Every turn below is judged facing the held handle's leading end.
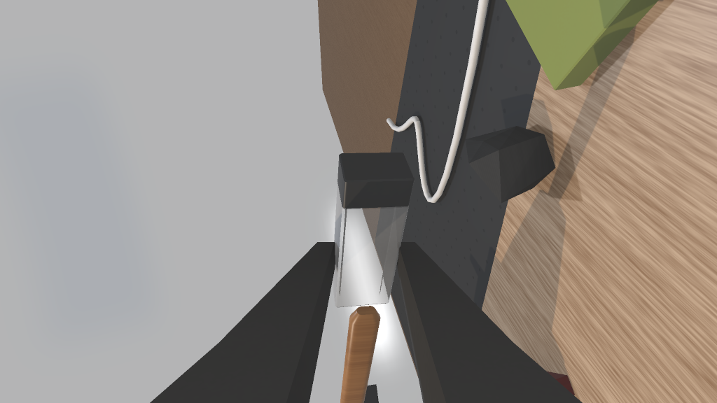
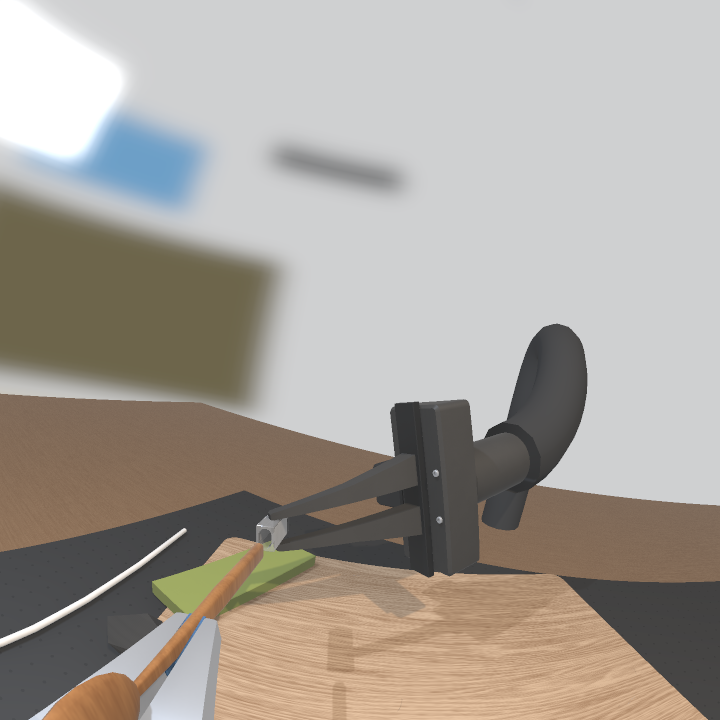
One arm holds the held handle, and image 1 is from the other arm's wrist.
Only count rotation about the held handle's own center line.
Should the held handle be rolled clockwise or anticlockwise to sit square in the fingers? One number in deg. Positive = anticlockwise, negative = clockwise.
-2
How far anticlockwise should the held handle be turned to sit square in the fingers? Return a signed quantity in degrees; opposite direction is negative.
-2
